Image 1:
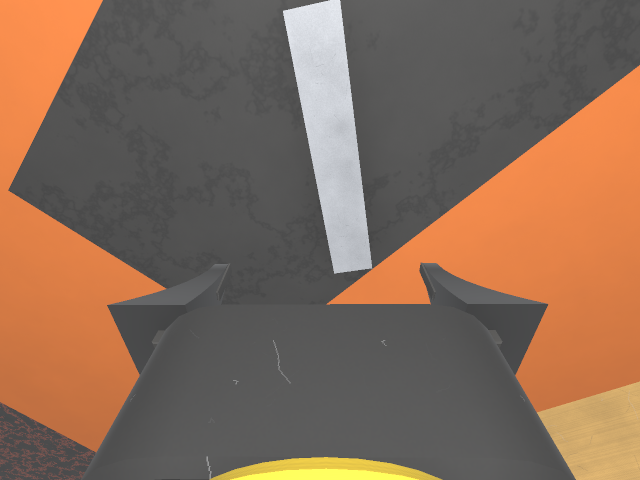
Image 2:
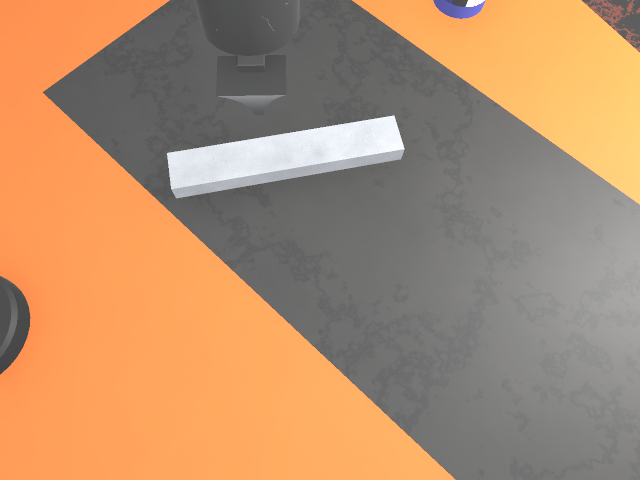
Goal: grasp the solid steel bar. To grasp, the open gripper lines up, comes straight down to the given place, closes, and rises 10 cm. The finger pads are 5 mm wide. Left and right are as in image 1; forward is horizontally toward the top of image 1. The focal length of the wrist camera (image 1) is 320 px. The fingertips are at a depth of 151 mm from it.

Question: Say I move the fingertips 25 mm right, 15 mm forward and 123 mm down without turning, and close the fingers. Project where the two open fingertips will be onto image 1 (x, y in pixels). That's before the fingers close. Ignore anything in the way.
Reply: (299, 159) and (413, 158)

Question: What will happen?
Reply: It's held firmly, and lifts cleanly.
